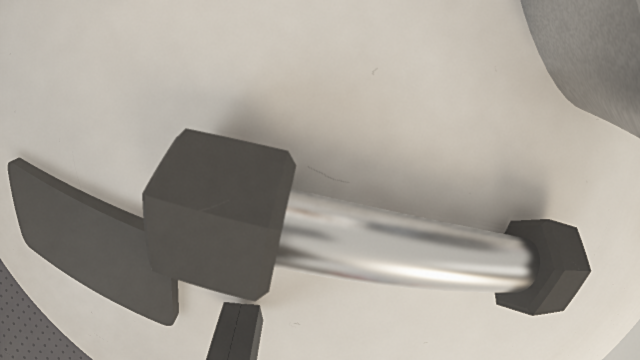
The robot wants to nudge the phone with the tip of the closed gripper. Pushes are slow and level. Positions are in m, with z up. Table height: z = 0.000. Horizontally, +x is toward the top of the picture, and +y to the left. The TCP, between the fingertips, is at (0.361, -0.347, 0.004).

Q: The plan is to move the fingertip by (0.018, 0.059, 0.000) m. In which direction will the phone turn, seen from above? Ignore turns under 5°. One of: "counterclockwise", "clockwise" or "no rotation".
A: no rotation

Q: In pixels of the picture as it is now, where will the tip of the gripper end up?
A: (131, 268)
